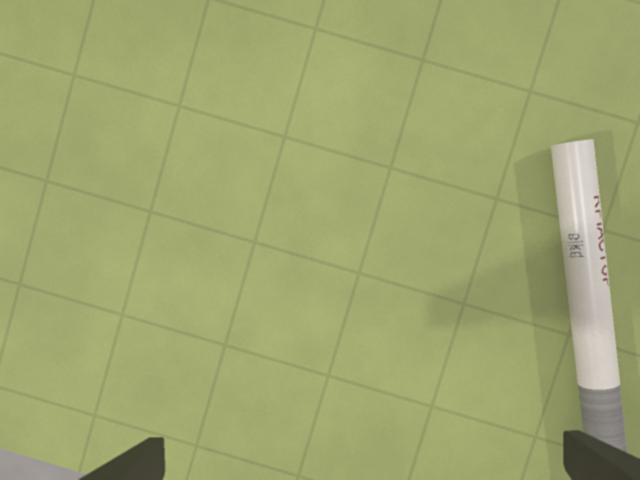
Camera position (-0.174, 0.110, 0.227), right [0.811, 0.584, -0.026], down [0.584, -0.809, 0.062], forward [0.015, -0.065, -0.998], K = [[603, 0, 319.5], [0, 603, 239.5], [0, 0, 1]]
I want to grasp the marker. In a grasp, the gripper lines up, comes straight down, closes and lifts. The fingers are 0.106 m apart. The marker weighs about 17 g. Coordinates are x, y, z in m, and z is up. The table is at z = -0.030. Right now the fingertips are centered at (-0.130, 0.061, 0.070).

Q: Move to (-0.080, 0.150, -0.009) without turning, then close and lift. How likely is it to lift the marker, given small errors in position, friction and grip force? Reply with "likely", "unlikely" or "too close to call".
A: unlikely

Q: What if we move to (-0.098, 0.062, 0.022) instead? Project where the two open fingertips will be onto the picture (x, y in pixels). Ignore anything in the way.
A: (279, 447) and (586, 443)

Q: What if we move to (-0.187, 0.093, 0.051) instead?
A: (87, 230) and (448, 221)

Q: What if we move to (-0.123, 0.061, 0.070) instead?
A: (187, 470) and (585, 464)

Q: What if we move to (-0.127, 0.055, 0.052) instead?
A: (179, 450) and (537, 444)
